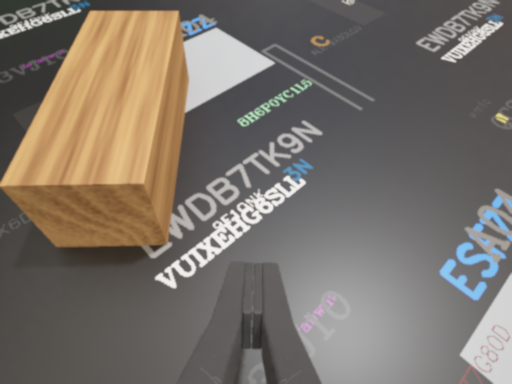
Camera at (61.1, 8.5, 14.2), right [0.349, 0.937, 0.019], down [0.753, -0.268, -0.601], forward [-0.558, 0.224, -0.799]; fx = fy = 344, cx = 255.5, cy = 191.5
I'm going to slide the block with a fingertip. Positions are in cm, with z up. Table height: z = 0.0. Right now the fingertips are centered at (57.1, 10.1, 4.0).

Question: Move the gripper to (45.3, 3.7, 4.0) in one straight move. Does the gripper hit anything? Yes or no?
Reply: Yes
